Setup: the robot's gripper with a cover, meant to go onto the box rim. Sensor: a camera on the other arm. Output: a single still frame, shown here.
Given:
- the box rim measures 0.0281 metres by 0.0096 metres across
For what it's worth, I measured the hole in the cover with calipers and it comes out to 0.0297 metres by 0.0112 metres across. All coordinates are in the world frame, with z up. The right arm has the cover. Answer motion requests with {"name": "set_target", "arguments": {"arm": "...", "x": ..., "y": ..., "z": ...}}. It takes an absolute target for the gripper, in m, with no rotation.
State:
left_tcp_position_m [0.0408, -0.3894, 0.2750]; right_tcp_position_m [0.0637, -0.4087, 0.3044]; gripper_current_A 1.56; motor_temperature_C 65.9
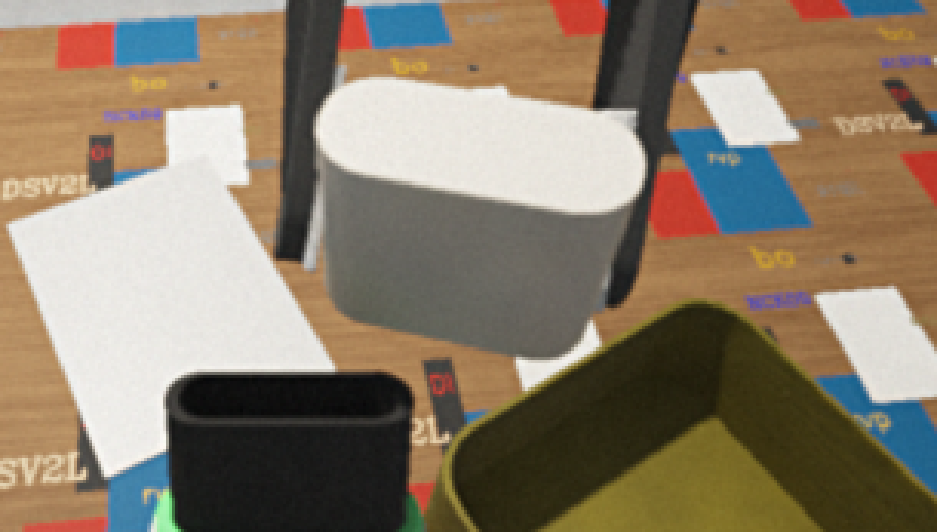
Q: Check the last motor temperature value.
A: 65.9 C
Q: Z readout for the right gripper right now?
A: 0.3044
